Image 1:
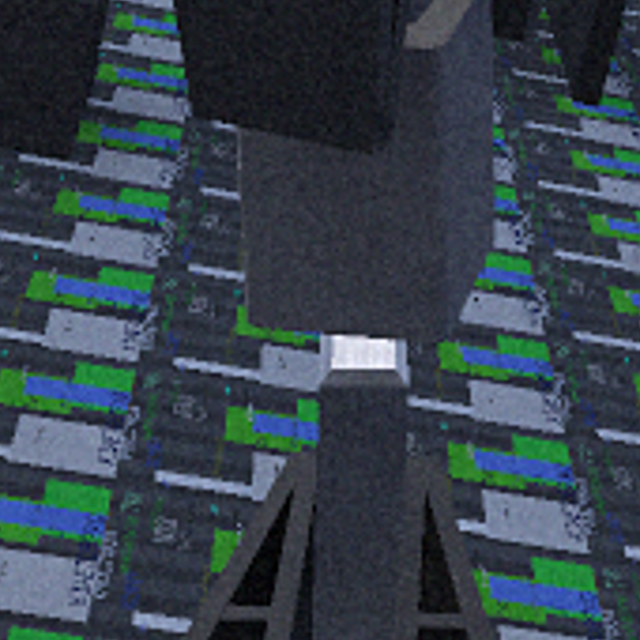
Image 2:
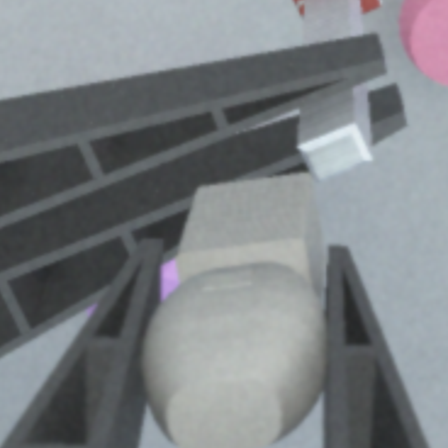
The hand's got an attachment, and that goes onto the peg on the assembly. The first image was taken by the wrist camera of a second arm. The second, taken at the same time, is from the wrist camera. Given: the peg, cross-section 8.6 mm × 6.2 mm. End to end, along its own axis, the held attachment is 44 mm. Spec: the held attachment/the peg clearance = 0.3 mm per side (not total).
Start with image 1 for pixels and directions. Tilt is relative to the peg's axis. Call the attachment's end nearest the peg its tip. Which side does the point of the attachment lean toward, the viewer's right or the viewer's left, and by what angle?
The viewer's right, 3°

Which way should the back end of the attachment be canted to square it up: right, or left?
It should be canted right.

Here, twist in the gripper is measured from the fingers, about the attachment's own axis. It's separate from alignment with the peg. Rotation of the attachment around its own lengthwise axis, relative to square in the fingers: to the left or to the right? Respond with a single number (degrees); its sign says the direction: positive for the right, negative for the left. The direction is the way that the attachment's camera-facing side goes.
12

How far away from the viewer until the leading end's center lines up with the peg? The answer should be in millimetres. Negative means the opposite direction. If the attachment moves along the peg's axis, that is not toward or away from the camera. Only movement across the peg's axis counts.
10.8

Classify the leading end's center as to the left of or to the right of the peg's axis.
Right

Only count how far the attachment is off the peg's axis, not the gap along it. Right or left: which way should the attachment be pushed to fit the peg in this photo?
It should be pushed to the left.

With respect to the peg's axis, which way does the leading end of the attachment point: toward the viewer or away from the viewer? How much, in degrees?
1° away

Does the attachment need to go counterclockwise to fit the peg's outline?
Yes
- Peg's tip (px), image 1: (364, 345)
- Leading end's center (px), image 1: (375, 281)
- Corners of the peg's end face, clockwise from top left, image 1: (333, 323), (394, 324), (395, 369), (331, 368)
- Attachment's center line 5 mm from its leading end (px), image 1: (373, 210)
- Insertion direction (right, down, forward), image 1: [-0.05, 0.96, 0.29]
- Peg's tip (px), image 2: (335, 156)
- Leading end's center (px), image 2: (261, 224)
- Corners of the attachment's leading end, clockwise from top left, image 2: (195, 186), (311, 170), (327, 261), (212, 276)
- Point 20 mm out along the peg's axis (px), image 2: (336, 227)
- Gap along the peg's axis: 10.2 mm
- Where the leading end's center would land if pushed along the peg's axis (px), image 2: (264, 188)
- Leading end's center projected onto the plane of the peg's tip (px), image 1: (370, 423)
